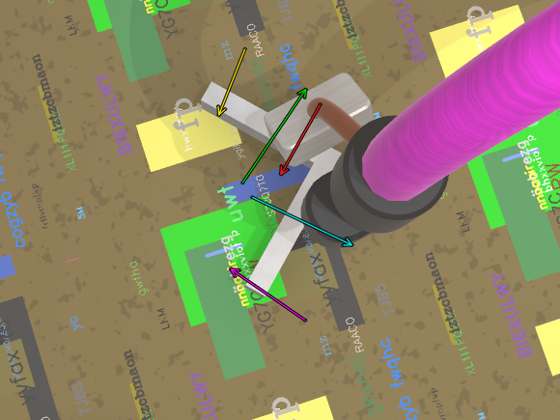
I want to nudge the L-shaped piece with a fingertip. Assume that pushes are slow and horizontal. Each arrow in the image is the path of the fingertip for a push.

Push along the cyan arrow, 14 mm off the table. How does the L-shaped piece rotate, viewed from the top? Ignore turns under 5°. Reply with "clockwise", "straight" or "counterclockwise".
counterclockwise
